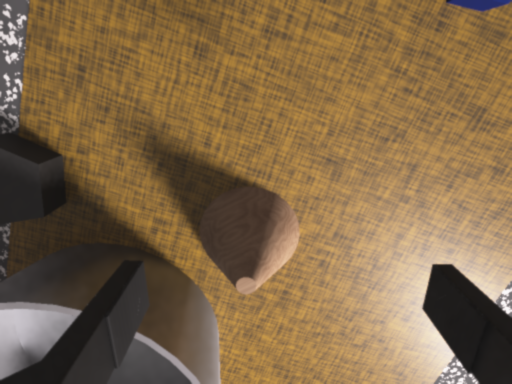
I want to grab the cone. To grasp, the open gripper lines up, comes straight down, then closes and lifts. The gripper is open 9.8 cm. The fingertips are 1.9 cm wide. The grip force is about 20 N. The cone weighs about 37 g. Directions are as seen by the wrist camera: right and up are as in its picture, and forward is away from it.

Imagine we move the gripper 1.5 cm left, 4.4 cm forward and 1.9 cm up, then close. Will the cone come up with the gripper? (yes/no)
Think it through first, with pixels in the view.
Open fingertips: (148, 219) and (347, 221)
Their height above the table: 3.4 cm
Way in: clear.
Between the pads: nothing. They close 0.2 cm to the side of it.
Answer: no
